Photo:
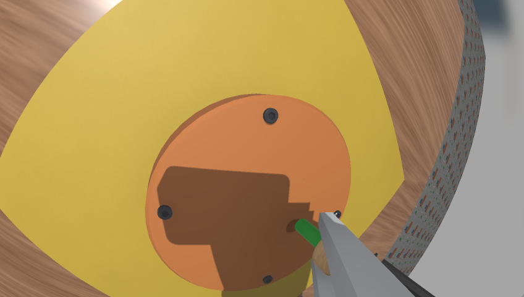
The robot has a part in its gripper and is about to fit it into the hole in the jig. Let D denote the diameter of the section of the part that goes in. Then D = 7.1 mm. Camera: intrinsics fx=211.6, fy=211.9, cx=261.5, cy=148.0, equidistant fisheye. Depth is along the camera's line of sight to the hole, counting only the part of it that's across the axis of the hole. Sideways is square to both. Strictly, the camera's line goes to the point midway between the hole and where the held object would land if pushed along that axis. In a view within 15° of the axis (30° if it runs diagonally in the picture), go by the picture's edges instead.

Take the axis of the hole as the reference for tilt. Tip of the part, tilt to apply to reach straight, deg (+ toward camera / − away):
5.7°
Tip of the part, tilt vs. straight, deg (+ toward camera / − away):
-5.7°
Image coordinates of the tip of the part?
(301, 225)
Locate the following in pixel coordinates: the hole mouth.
(294, 226)
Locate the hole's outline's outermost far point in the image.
(297, 230)
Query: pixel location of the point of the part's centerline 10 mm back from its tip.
(312, 234)
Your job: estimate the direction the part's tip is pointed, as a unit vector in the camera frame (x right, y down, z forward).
[-0.38, -0.17, 0.91]
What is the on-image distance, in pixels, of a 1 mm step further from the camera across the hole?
1.3
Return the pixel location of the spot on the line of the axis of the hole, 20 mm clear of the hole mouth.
(317, 250)
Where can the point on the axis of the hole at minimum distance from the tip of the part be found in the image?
(296, 228)
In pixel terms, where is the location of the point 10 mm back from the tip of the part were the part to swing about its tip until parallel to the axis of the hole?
(312, 236)
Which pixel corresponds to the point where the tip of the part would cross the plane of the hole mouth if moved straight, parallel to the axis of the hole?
(298, 222)
